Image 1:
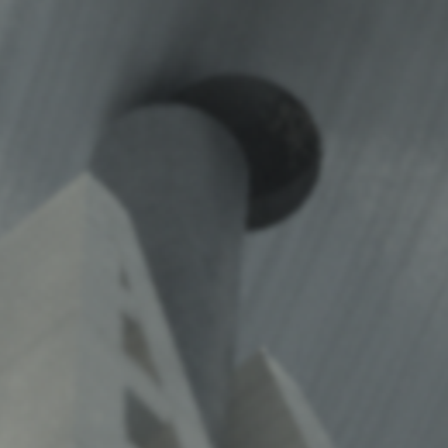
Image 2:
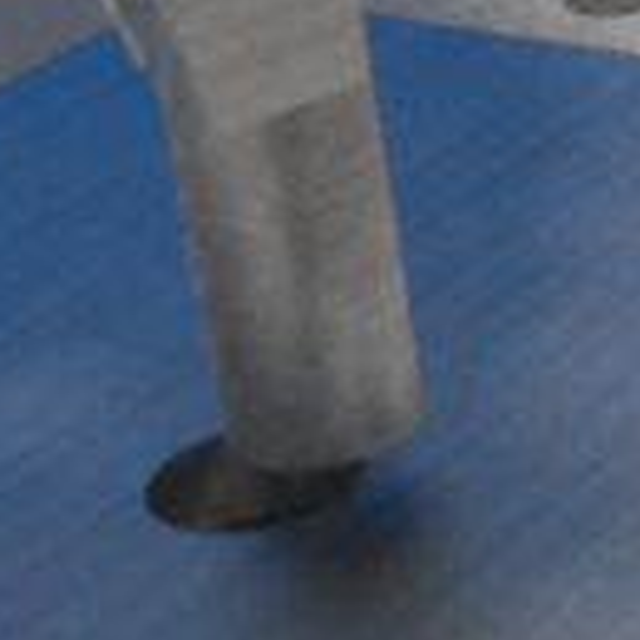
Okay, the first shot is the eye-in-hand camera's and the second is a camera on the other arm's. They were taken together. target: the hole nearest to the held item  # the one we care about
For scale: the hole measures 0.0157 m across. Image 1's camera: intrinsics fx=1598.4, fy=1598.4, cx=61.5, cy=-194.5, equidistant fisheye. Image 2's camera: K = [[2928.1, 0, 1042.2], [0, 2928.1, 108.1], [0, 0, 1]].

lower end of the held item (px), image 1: (167, 178)
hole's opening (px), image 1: (235, 155)
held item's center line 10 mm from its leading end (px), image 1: (158, 229)
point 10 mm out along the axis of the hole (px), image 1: (229, 202)
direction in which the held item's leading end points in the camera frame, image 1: [0.14, -0.20, 0.97]
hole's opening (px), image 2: (256, 476)
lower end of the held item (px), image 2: (325, 420)
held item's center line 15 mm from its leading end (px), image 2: (290, 229)
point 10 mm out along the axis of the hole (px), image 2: (234, 352)
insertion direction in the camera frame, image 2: [0.05, 0.92, 0.40]
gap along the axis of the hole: 0.0044 m
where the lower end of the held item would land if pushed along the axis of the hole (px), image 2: (334, 474)
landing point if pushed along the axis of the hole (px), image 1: (172, 158)
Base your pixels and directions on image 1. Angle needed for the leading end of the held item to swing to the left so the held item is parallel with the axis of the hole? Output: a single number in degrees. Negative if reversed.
-1
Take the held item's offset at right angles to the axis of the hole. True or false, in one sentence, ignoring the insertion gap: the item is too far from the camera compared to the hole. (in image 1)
True, it is too far from the camera.
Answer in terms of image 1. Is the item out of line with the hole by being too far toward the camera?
No
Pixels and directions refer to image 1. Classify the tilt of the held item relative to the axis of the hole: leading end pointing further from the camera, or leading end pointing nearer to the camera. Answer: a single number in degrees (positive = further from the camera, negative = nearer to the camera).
-1
